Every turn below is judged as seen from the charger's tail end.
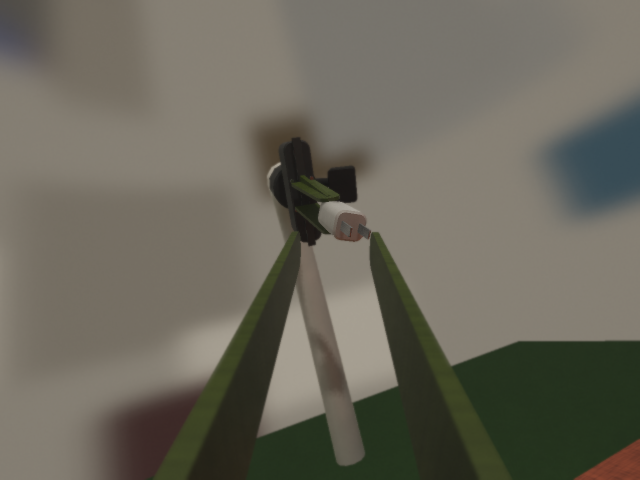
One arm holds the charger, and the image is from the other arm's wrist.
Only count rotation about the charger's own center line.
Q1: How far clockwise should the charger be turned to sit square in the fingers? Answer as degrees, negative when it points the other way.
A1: 19

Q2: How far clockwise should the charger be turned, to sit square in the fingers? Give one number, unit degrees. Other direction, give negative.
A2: 19
